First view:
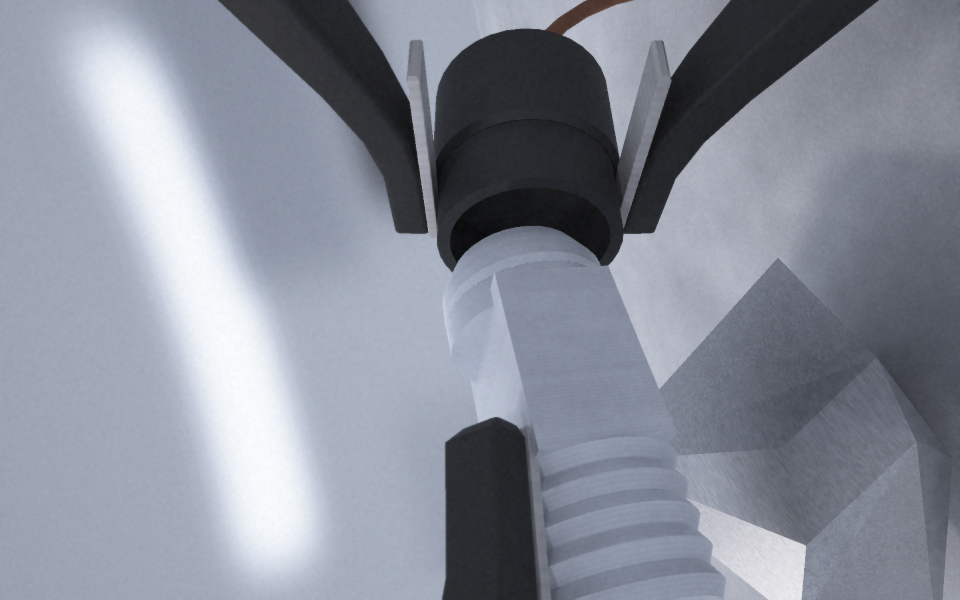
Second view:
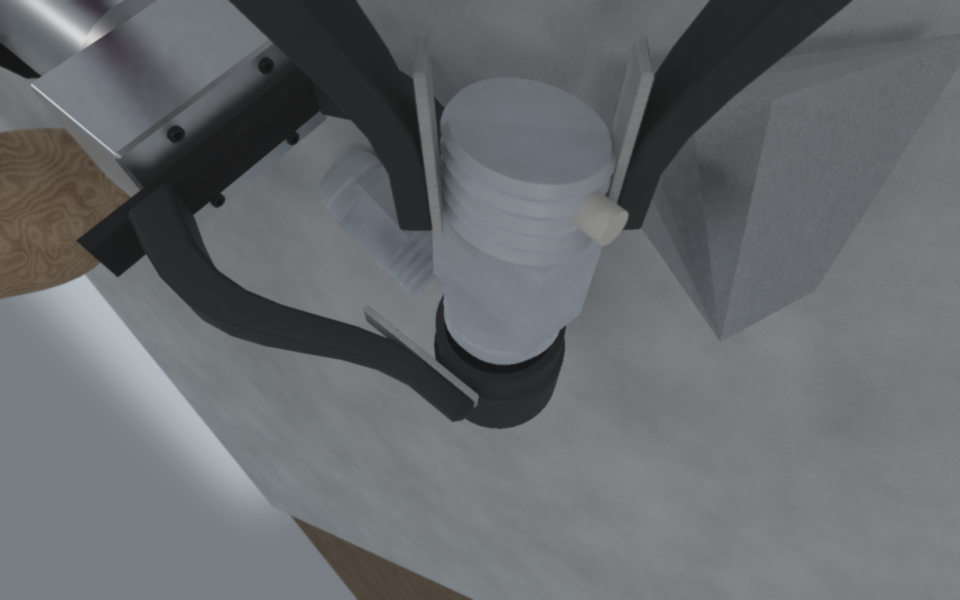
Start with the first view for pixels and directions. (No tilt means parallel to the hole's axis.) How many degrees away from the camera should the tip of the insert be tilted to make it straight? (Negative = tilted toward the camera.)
-3°
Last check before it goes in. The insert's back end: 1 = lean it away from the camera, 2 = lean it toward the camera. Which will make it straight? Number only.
1
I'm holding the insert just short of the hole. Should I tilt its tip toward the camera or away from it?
Toward the camera.
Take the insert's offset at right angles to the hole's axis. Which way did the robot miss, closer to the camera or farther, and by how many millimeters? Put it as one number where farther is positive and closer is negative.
+2.0 mm
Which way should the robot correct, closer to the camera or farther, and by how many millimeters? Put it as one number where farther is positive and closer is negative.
-2.0 mm
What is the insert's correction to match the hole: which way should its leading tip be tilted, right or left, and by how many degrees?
Right, 10 degrees
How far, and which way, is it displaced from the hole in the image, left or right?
2.7 mm left
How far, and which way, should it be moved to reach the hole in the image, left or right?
2.7 mm right
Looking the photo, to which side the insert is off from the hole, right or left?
Left
